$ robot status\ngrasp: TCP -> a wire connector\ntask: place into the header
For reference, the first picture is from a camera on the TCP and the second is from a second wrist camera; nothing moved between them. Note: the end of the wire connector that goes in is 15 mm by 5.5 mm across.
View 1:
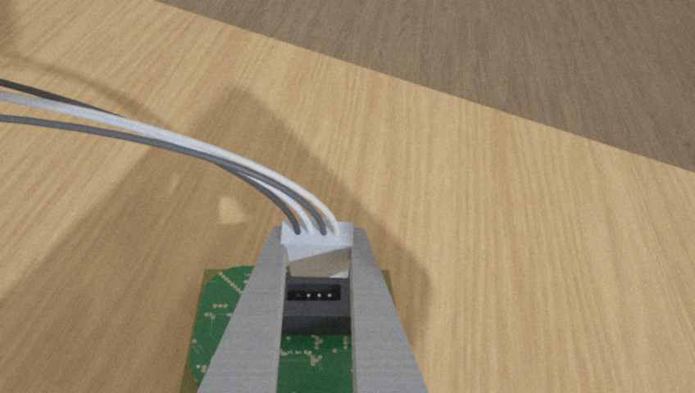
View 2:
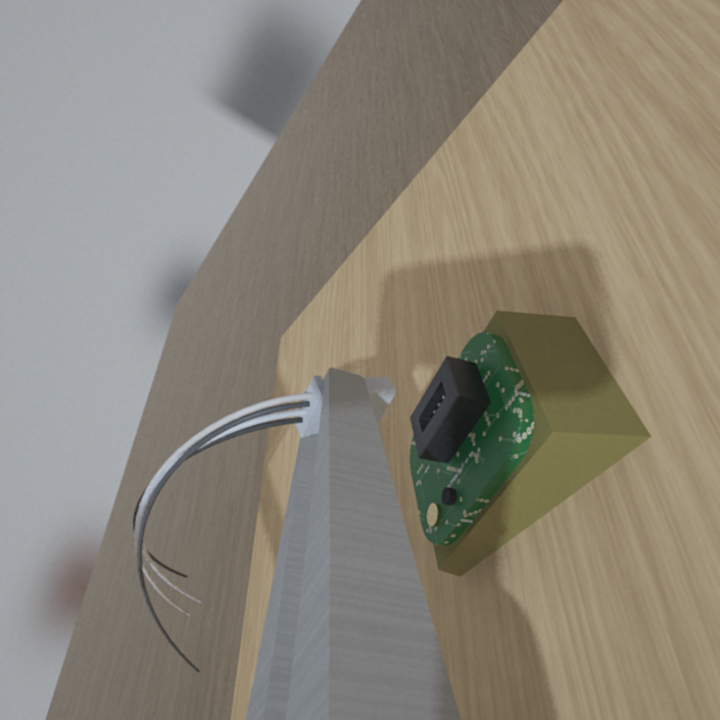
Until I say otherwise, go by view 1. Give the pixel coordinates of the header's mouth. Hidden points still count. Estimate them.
(313, 292)
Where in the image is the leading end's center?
(320, 267)
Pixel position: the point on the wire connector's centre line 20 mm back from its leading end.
(317, 235)
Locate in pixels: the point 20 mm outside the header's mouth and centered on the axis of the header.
(313, 245)
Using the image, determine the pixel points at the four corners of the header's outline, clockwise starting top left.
(287, 283), (340, 283), (341, 300), (286, 300)
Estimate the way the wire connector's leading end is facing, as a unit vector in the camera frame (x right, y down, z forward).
[-0.01, 0.48, 0.88]
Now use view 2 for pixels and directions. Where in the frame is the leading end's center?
(382, 403)
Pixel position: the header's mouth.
(431, 407)
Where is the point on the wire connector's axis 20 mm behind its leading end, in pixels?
(313, 407)
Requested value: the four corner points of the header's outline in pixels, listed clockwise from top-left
(441, 380), (446, 395), (422, 433), (418, 418)
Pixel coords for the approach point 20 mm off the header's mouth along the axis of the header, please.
(365, 393)
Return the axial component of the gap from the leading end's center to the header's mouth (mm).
16.4 mm
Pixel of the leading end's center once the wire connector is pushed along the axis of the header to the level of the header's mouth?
(437, 414)
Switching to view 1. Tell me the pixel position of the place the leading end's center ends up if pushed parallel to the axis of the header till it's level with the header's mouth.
(320, 305)
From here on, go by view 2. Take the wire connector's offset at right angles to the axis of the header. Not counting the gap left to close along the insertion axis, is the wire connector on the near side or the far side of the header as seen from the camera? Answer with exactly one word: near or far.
near
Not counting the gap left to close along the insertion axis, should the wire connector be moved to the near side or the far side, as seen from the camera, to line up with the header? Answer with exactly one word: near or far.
far
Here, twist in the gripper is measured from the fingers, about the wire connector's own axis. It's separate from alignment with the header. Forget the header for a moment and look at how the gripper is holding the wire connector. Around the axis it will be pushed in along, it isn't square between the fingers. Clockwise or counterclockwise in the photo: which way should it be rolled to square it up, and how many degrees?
counterclockwise, 2 degrees
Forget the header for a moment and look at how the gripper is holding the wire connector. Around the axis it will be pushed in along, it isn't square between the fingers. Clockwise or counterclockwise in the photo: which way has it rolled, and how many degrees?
clockwise, 2 degrees
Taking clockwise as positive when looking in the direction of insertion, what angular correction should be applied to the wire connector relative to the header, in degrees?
-2°
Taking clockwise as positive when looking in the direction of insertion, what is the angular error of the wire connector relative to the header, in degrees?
2°
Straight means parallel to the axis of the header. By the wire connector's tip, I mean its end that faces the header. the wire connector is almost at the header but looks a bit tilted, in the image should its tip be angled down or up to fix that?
its tip should be angled down.
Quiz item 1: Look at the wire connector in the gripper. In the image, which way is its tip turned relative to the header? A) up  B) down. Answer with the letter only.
A
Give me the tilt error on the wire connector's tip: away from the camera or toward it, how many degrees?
Away from the camera, 13°
